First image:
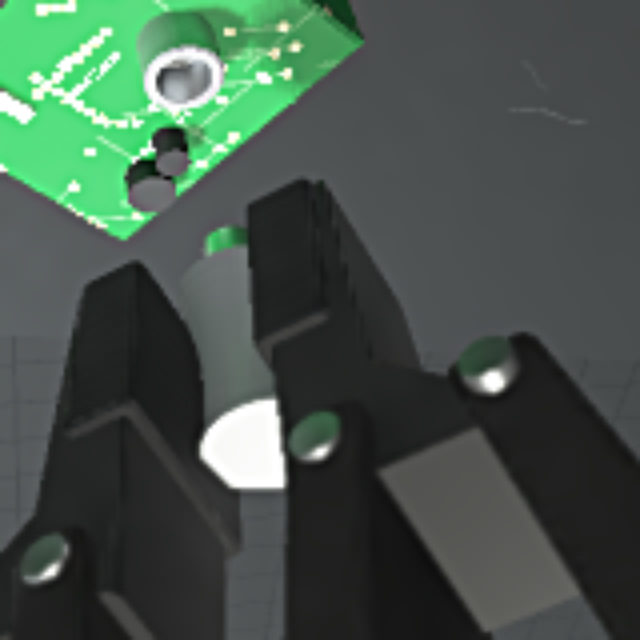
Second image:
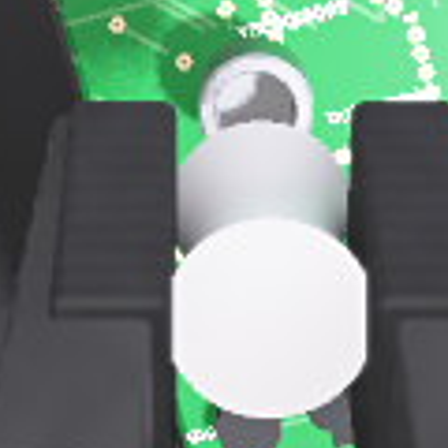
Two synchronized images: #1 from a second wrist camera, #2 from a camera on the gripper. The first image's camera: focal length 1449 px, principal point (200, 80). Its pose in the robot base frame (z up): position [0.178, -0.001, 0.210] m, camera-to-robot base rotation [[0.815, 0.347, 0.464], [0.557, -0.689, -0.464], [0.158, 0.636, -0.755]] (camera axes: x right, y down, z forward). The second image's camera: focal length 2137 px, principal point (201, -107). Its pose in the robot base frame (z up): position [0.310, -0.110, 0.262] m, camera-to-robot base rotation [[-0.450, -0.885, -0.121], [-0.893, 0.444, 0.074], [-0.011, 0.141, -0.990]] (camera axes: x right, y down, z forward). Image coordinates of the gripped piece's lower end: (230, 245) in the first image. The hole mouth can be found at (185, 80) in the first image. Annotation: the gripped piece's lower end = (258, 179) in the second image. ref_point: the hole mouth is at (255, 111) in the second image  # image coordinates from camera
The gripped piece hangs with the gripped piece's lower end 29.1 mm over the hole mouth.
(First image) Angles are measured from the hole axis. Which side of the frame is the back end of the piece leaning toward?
Left
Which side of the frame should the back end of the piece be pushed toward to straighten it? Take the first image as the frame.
Right
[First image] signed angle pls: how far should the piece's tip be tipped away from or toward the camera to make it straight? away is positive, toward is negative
-3°
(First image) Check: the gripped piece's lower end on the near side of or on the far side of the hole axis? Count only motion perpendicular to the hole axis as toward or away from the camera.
Far side
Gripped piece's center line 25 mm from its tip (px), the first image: (263, 412)
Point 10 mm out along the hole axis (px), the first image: (196, 130)
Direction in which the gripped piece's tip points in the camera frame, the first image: [-0.12, -0.61, 0.78]
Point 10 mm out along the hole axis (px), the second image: (257, 138)
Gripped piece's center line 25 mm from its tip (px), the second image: (267, 295)
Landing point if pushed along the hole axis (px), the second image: (253, 94)
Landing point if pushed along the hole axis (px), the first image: (192, 87)
